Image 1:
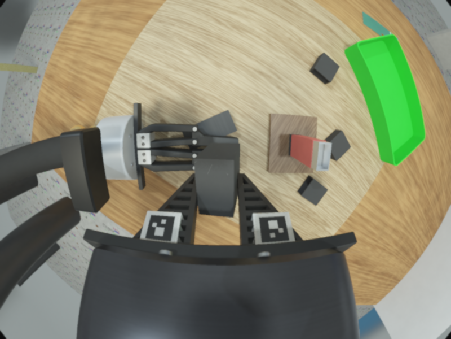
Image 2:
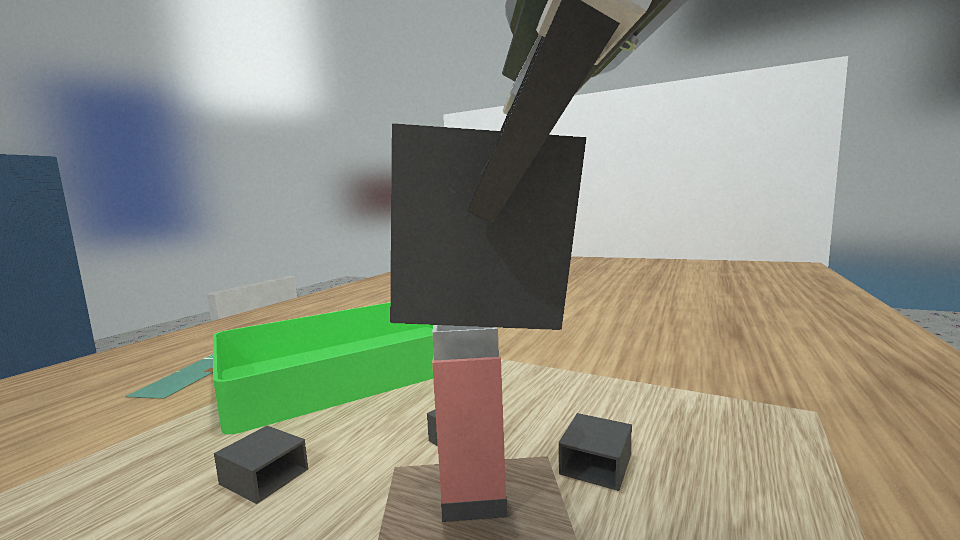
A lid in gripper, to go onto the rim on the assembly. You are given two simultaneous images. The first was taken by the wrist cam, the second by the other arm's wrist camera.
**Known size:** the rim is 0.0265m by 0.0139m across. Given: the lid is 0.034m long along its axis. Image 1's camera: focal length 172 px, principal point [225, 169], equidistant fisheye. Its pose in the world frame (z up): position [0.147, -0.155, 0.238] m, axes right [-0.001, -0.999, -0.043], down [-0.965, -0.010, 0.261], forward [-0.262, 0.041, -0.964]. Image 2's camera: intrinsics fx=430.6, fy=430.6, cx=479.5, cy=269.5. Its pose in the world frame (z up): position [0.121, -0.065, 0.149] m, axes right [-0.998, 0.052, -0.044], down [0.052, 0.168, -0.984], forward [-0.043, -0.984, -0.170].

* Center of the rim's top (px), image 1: [324, 156]
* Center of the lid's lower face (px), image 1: [225, 166]
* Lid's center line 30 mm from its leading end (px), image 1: [216, 186]
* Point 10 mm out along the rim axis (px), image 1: [329, 159]
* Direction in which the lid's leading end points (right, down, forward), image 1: [0.16, -0.36, 0.92]
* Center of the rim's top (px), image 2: [464, 325]
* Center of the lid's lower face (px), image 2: [474, 308]
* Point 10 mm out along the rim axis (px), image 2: [463, 302]
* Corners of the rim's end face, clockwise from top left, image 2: [434, 322], [494, 318], [497, 328], [432, 332]
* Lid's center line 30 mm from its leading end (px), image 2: [485, 156]
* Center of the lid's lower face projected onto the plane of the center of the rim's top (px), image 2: [481, 446]
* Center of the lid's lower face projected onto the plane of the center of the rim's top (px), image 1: [227, 157]
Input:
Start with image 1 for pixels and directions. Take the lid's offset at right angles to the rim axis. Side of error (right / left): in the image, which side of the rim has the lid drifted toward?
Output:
Left
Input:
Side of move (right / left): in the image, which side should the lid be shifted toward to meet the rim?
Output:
Right
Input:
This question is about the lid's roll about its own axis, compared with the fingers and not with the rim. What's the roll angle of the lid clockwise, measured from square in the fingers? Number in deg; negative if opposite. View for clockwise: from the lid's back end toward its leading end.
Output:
-0.7
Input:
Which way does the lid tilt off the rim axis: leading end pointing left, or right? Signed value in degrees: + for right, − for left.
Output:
6.7
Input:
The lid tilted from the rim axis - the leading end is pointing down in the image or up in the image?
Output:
Up
